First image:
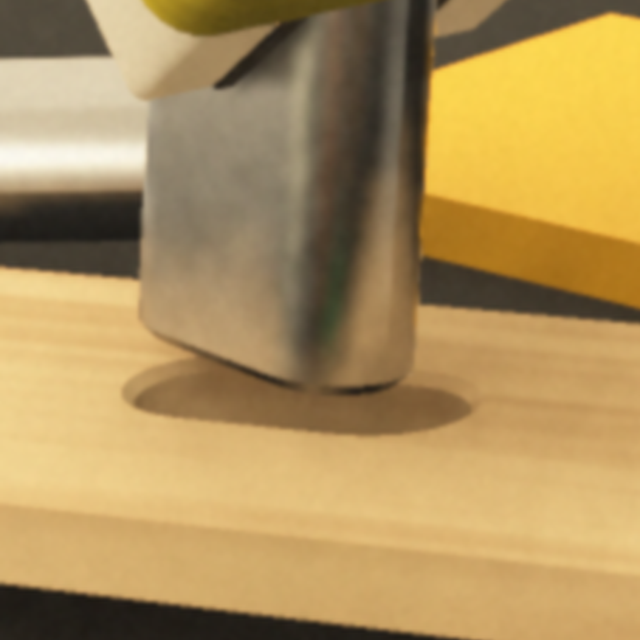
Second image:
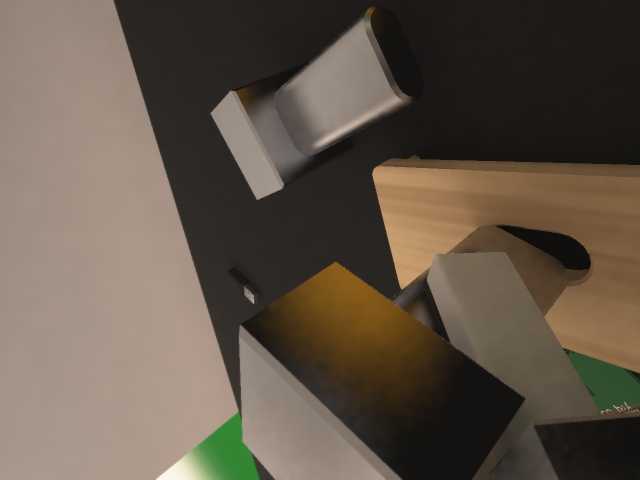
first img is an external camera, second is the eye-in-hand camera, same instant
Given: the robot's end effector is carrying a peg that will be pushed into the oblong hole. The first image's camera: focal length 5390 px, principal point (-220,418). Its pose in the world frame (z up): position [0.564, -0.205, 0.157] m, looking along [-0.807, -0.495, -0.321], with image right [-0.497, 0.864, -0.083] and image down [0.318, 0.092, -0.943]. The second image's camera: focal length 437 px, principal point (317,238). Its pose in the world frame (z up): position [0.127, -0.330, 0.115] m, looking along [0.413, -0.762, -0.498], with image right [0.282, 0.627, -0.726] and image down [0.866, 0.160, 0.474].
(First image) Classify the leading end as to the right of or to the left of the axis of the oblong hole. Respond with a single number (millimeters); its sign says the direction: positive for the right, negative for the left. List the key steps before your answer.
Leading end at (273,355), oblong hole at (300,394)
Gap along the axis ≈ 3.1 mm
Pushed straight in, it lands at (275,391)
Its miss has a component of 24.8 px to the left
Scale that way ≈ 12.55 px/mm
Offset = 24.8 / 12.55 = 2.0 mm
=> -2.0
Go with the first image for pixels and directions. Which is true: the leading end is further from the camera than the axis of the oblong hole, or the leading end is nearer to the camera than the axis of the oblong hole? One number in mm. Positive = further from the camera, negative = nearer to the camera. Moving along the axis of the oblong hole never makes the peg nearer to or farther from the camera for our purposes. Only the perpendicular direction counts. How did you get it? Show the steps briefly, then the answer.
The first image: leading end at (273,355), oblong hole at (300,394)
The second image: leading end at (517,258), oblong hole at (531,254)
Let g be the gap along the axis, d the offset away from the first image's camera, and s the offset to the right in the first image
s ≈ -2.0 mm
In the first image it looks 3.2 mm out along the axis: 0.95 g + 0.32 d = 3.2
In the second image it looks -1.7 mm across the axis (right is positive): -0.89 d + 0.45 s = -1.7
Solving: g = 3.1 mm, d = 0.9 mm
=> 0.9
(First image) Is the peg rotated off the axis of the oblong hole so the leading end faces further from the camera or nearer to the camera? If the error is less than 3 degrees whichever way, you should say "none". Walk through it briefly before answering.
If it were straight, the peg would be seen about 72° from end-on
It's seen about 74° from end-on
Its back end leans 74 - 72 = 2° further from the camera, so its leading end points nearer to the camera
=> none
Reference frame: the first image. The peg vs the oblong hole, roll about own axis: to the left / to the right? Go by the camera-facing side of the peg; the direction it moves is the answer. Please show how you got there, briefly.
Across its leading end, its midline runs from (221,364) to (324,346)
Matched to the oblong hole, that would run from (245,370) to (301,340)
So it's rolled about 25° to the left
=> left
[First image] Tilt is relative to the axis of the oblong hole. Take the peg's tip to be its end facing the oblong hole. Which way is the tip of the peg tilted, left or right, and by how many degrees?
Left, 6 degrees
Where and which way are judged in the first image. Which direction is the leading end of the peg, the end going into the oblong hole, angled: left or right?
left
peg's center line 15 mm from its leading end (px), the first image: (283,174)
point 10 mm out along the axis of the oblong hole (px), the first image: (293,275)
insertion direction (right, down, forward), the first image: [0.08, 0.94, 0.32]
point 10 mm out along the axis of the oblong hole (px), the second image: (512,273)
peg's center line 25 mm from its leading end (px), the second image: (472,304)
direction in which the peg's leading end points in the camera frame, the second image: [0.70, -0.41, 0.59]
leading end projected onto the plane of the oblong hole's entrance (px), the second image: (523,252)
